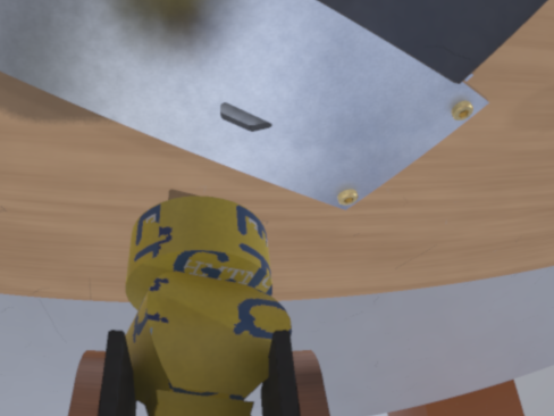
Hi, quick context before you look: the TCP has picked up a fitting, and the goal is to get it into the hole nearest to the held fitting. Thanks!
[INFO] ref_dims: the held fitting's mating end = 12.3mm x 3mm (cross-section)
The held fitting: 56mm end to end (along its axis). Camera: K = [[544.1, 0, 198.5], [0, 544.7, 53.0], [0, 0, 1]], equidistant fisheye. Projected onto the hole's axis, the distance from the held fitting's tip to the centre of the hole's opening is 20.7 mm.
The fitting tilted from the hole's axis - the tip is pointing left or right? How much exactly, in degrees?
3° right
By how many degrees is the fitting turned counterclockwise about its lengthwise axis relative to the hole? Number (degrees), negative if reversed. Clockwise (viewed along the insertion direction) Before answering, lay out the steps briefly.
Across its tip, its midline runs from (169, 194) to (228, 208)
Matched to the hole, that would run from (173, 188) to (223, 213)
So it's rolled about 17° counterclockwise
Answer: 17
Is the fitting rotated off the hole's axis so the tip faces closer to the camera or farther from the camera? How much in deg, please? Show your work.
If it were straight, the fitting would be seen about 57° from end-on
It's seen about 46° from end-on
Its tail end leans 57 - 46 = 11° closer to the camera, so its tip points farther from the camera
Answer: 11° farther
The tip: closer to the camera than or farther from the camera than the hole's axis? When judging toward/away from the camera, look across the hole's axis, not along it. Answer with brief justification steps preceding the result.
Tip at (199, 201), hole at (243, 119)
Gap along the axis ≈ 20.7 mm
Pushed straight in, it lands at (192, 117)
Its miss has a component of 8.4 px closer to the camera
Scale that way ≈ 3.19 px/mm
Offset = 8.4 / 3.19 = 2.6 mm
Answer: closer
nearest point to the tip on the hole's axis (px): (256, 202)
